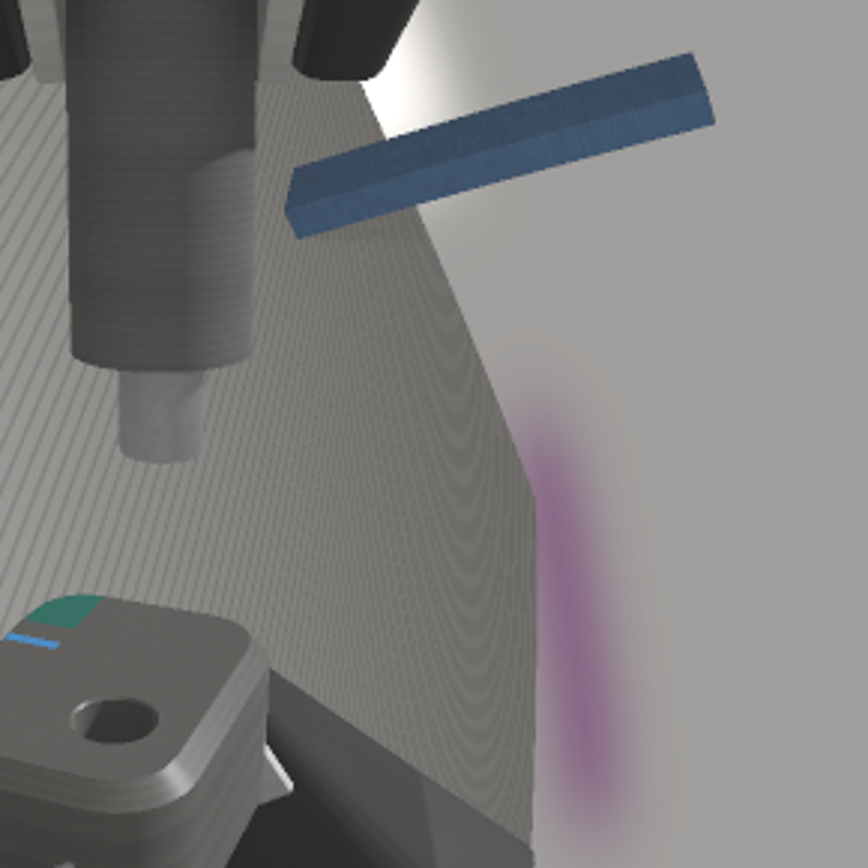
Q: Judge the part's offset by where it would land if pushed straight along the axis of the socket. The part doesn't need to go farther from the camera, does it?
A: Yes, it does.
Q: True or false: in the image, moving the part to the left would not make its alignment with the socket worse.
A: True
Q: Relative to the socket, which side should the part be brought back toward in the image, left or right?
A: Left
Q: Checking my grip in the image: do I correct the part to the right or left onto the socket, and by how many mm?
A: Left, 3.6 mm
